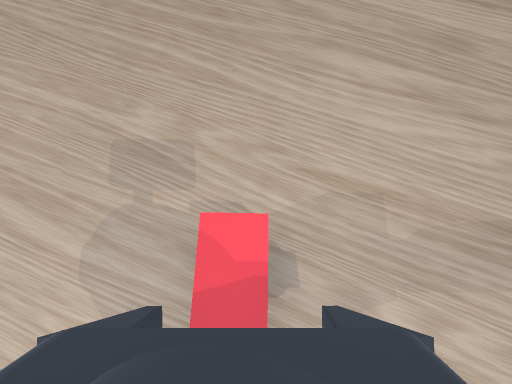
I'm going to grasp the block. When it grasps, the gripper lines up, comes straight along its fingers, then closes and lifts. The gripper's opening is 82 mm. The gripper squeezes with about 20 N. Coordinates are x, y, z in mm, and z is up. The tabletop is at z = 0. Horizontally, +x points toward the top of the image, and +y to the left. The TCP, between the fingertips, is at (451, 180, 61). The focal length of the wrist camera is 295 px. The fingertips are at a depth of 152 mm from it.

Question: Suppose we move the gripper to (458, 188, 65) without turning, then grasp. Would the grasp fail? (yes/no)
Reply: yes

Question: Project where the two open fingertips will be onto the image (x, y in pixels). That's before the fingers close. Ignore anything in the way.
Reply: (147, 302) and (307, 301)

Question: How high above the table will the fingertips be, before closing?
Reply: 65 mm

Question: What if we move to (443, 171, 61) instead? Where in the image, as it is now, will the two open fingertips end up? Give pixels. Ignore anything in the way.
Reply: (179, 333) and (341, 333)

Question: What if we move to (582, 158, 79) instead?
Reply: (213, 86) and (347, 84)

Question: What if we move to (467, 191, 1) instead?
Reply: (175, 289) and (288, 289)

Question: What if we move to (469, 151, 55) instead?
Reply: (221, 281) and (370, 281)

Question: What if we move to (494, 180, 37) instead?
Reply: (181, 242) and (309, 241)

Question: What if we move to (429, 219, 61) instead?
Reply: (79, 365) and (246, 365)

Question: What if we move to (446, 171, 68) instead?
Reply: (175, 328) and (343, 328)
